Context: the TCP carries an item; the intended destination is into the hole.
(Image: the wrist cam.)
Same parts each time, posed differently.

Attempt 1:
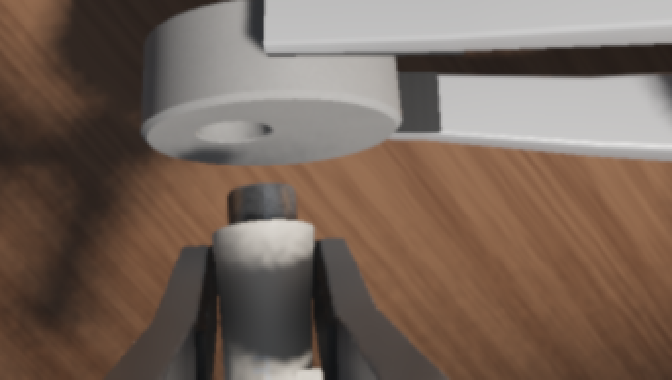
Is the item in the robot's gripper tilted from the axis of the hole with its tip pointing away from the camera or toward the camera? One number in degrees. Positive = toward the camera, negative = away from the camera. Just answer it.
-2

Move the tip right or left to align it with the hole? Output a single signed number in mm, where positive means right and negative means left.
-4.8
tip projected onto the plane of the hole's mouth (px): (260, 125)

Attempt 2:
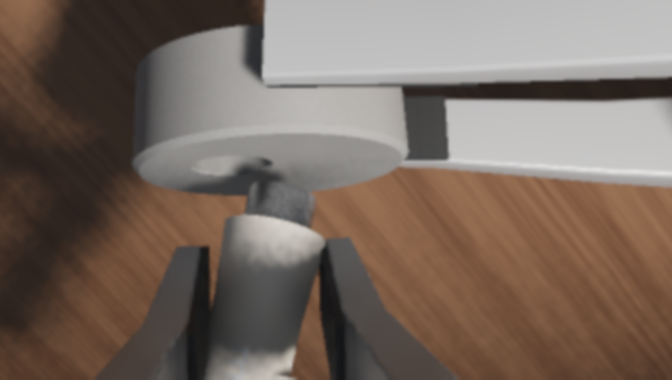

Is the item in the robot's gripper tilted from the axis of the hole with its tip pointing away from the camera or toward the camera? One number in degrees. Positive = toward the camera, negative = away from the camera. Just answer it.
-5

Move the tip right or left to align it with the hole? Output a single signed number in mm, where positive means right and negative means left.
-9.2
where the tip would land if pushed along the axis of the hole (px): (282, 166)

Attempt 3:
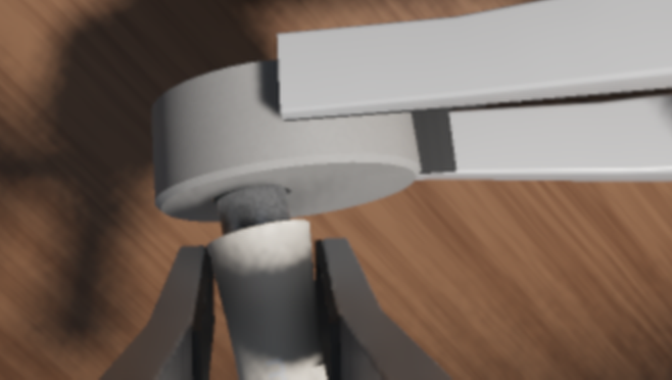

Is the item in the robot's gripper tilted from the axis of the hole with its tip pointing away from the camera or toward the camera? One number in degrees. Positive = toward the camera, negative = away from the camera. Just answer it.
0

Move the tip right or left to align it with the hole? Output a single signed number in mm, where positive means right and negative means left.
+0.1
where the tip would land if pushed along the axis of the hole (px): (250, 190)

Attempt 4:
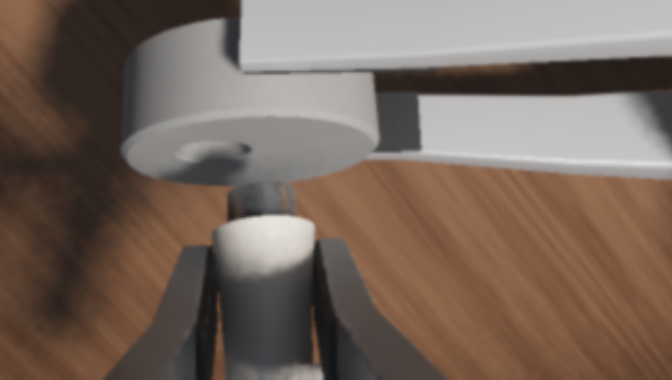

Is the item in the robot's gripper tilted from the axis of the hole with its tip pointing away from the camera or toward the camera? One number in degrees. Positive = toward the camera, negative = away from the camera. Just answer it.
-4

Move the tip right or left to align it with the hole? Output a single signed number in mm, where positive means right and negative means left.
-8.6
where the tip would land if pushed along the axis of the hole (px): (259, 139)

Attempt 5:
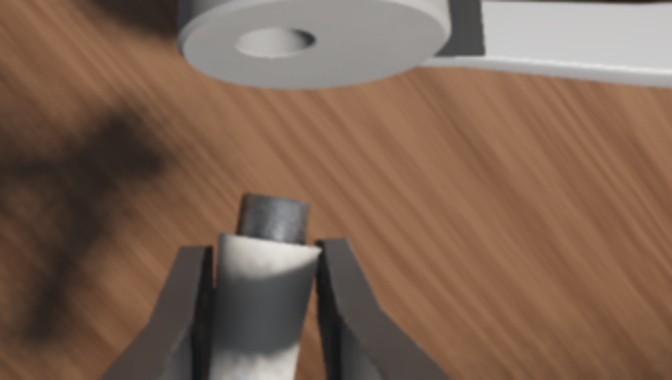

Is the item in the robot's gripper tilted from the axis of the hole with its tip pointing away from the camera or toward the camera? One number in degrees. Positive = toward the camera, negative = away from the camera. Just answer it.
+10

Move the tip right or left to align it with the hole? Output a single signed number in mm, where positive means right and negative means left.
+0.8
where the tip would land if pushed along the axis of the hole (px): (272, 61)

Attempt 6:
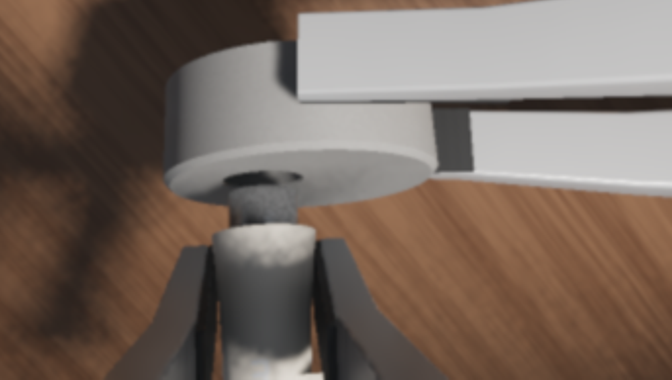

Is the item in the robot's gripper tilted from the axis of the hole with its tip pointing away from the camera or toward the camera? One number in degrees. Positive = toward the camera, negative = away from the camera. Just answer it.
0

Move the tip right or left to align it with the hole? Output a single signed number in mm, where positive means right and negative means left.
0.0
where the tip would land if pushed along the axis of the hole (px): (262, 180)

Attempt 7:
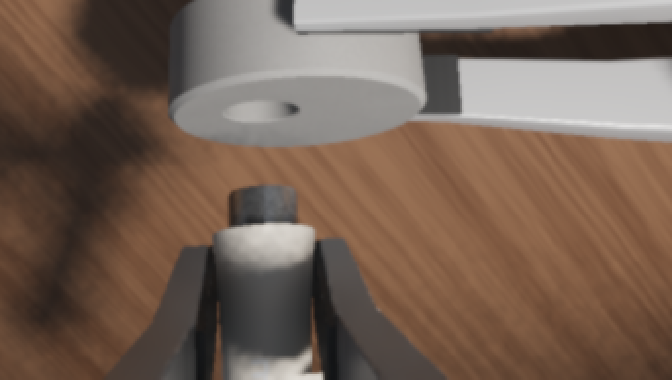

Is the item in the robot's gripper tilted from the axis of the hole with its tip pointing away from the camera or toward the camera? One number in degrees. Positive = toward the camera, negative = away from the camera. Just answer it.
0

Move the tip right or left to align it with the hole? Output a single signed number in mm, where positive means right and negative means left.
+0.2
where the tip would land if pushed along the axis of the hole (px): (260, 105)

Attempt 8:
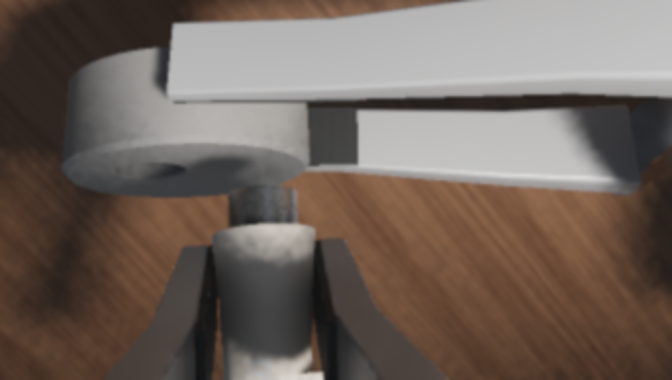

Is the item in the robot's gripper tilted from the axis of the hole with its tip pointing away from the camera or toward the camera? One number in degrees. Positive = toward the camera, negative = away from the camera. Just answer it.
0

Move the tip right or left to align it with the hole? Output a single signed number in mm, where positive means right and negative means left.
-21.0
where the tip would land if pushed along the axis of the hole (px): (261, 140)
